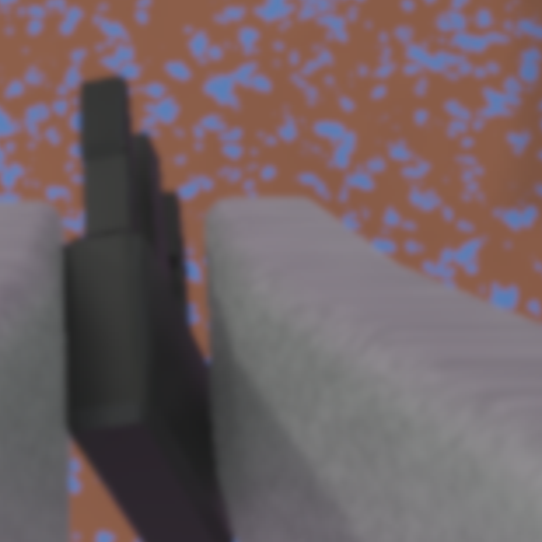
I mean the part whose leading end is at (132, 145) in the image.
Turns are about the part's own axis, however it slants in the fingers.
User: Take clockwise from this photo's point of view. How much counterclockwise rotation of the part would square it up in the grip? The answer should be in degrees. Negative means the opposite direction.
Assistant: -16
